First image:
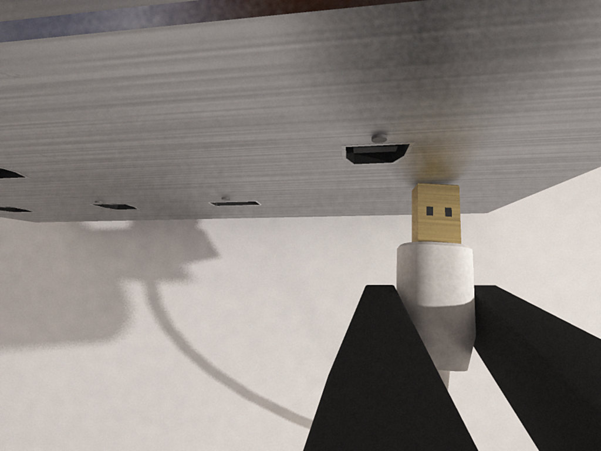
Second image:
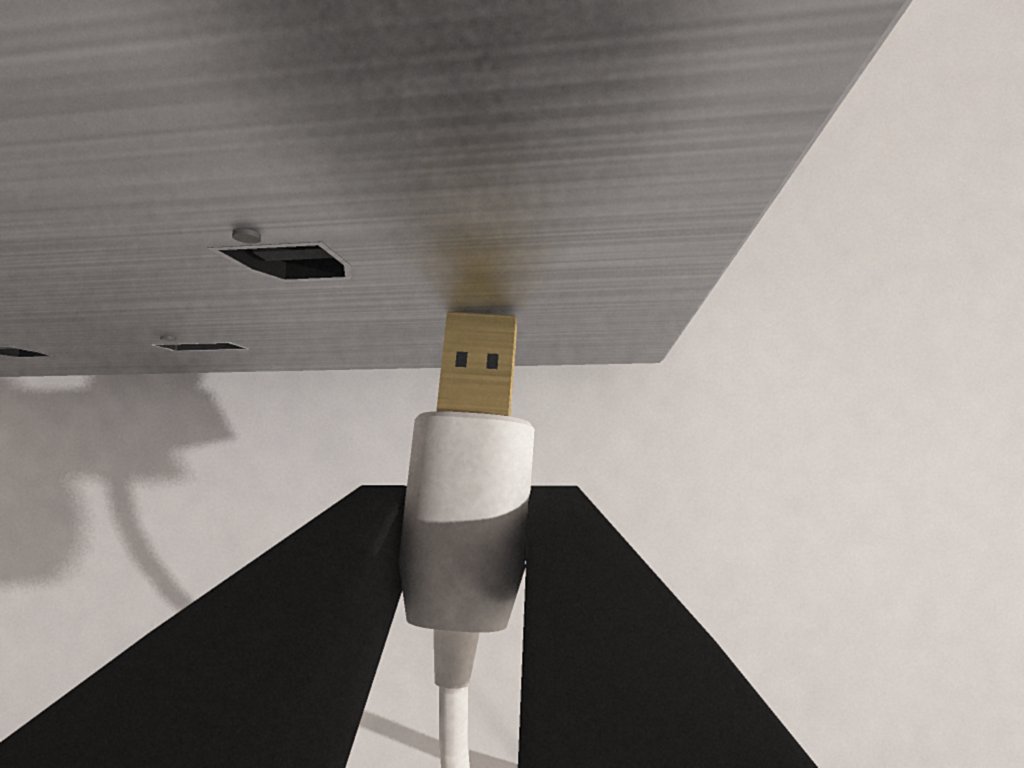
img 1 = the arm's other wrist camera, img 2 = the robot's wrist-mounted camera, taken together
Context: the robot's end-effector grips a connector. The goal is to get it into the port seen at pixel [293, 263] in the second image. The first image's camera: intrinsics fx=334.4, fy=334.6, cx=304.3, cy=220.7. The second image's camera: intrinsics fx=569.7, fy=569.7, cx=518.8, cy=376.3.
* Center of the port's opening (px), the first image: [375, 154]
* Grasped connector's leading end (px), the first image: [432, 189]
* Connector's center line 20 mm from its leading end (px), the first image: [433, 287]
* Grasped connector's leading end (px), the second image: [484, 322]
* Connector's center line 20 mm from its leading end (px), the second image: [469, 490]
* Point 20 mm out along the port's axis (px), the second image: [279, 494]
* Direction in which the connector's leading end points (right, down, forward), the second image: [0.07, -0.97, 0.23]
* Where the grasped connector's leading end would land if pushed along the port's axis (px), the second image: [484, 317]
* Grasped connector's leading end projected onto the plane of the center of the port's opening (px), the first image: [432, 186]
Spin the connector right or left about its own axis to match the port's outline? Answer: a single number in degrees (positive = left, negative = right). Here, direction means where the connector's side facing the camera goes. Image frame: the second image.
5
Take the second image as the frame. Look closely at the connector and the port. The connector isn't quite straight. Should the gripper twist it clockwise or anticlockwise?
anticlockwise
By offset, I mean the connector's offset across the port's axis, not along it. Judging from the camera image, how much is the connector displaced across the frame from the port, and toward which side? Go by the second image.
19.3 mm toward the right
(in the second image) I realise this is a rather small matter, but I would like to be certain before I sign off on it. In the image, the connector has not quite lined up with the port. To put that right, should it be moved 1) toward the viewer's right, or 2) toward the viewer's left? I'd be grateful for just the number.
2
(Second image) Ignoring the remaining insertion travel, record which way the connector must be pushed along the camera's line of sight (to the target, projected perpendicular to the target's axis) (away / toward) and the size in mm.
Toward, 15.4 mm
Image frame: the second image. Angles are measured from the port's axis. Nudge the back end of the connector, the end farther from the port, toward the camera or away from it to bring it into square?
Away from it
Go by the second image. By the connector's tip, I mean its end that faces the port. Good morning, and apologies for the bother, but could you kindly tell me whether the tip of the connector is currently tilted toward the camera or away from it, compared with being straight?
Away
